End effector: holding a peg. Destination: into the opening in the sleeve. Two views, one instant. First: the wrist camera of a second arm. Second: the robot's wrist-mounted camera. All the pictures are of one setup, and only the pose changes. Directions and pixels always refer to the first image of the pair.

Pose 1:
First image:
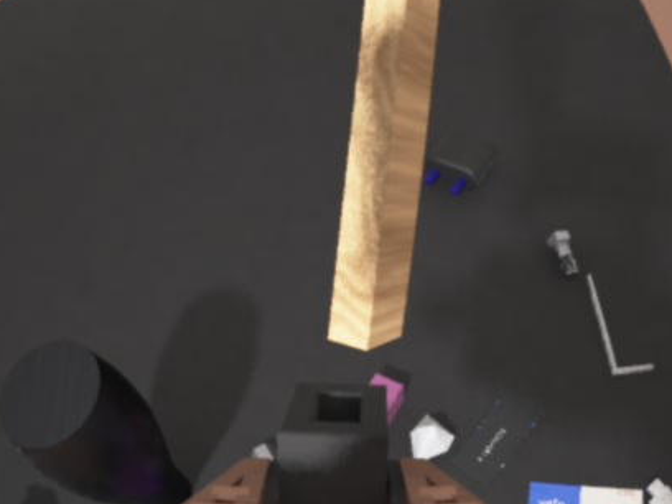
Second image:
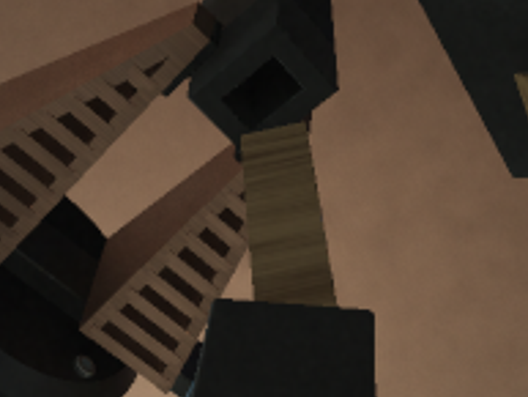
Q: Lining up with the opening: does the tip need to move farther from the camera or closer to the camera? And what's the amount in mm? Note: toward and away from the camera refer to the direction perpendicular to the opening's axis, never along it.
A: Farther, 1 mm

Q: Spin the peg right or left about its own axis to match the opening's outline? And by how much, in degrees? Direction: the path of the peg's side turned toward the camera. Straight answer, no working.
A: Right, 29°
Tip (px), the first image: [365, 337]
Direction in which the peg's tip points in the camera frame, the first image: [-0.11, 0.98, 0.15]
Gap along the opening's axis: 12 mm

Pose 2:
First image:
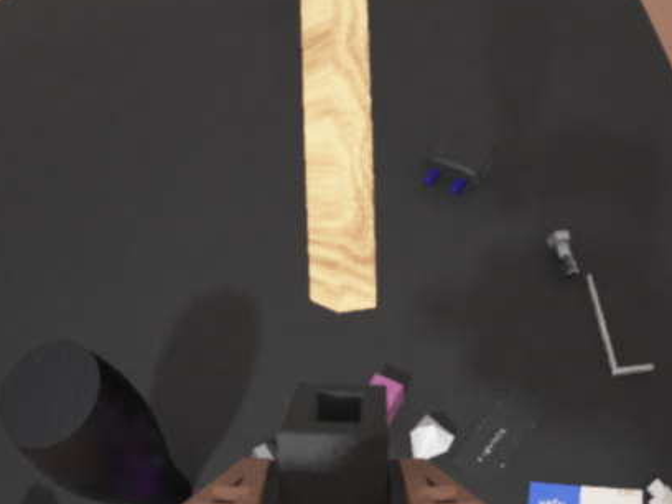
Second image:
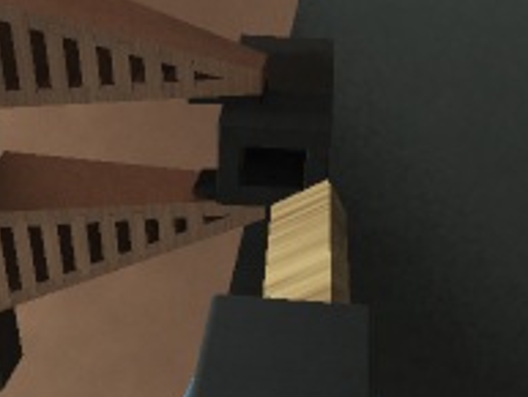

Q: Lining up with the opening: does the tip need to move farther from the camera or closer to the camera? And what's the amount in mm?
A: Closer, 7 mm

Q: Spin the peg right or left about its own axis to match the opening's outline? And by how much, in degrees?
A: Left, 30°
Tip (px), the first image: [342, 303]
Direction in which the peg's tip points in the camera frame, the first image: [0.03, 0.99, 0.14]
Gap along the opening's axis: 16 mm

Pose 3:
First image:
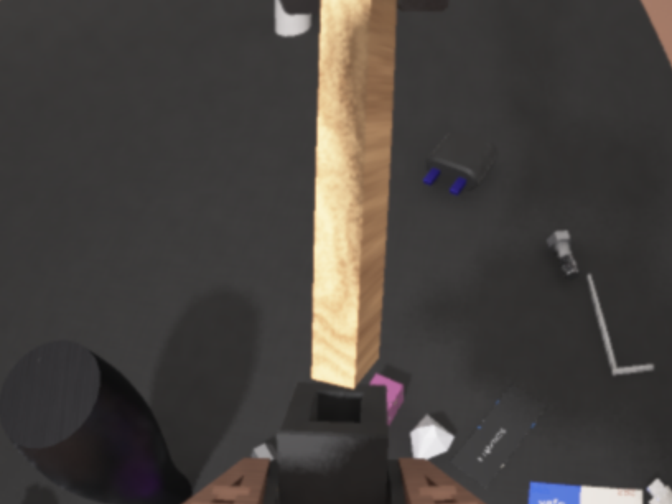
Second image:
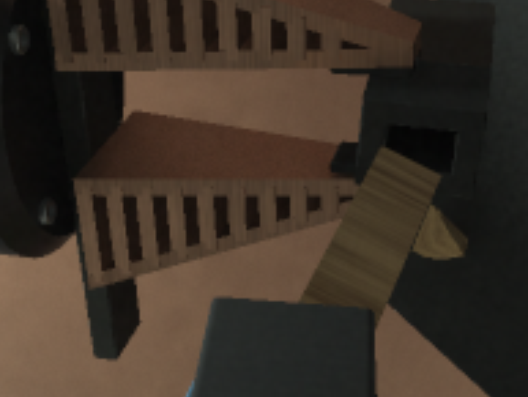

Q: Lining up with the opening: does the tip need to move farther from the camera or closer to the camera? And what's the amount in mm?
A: Farther, 2 mm

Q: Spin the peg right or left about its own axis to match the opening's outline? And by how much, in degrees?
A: Right, 19°
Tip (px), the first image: [346, 367]
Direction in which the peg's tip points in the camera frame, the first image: [-0.03, 0.96, 0.29]
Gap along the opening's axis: 7 mm

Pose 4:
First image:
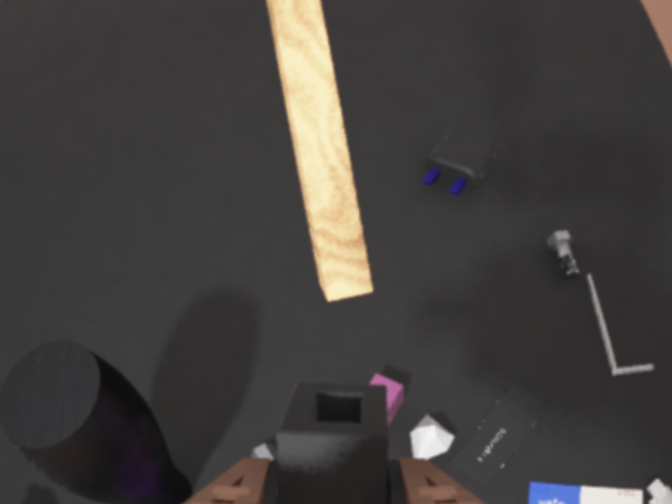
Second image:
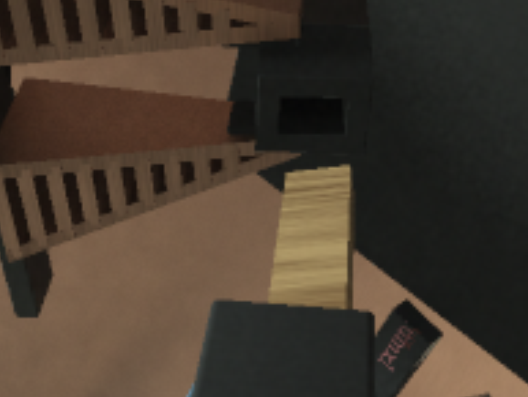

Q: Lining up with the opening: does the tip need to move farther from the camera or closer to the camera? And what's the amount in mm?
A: Closer, 1 mm

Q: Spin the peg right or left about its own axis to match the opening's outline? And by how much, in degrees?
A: Left, 11°
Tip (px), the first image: [345, 287]
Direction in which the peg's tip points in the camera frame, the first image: [0.18, 0.96, 0.20]
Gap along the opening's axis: 20 mm

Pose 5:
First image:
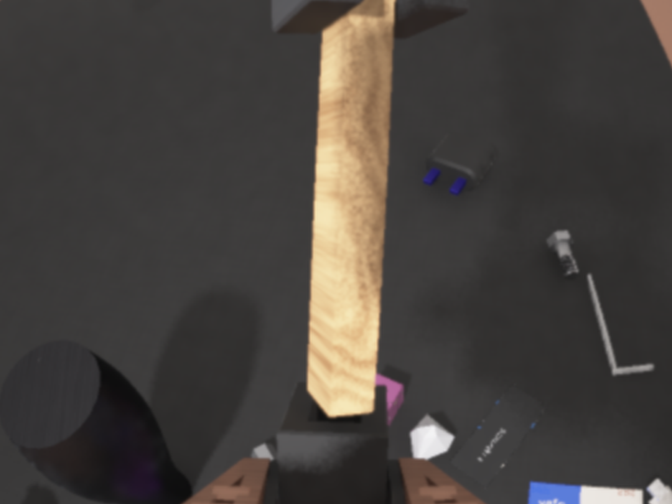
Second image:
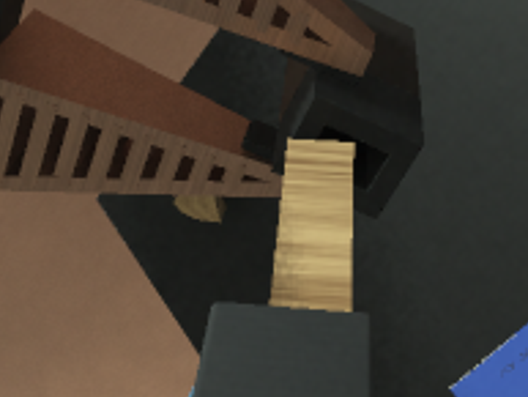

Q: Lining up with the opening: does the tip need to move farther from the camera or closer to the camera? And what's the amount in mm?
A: Farther, 5 mm

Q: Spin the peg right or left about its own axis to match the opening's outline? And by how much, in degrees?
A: Left, 23°
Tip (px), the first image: [338, 400]
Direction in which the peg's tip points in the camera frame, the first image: [-0.05, 0.99, 0.14]
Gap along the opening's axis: 3 mm

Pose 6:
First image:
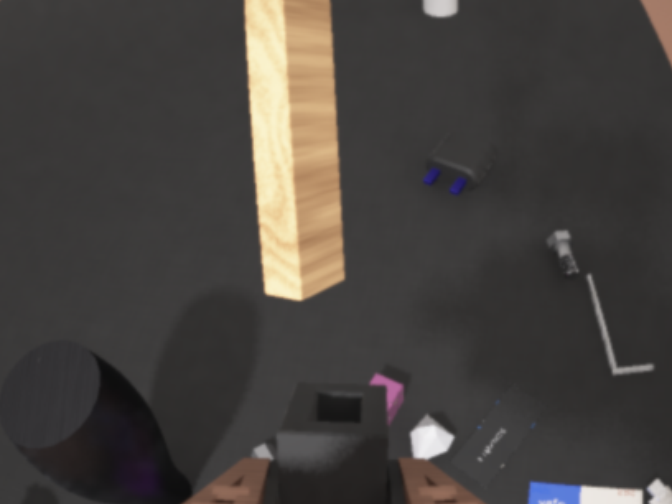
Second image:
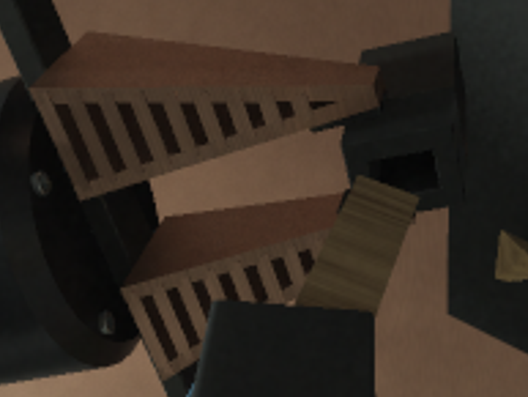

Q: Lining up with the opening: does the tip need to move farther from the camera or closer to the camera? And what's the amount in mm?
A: Farther, 1 mm

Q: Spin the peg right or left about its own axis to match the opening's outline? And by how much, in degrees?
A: Right, 30°
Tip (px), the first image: [305, 286]
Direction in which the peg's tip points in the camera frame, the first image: [0.05, 0.96, 0.26]
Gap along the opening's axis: 20 mm
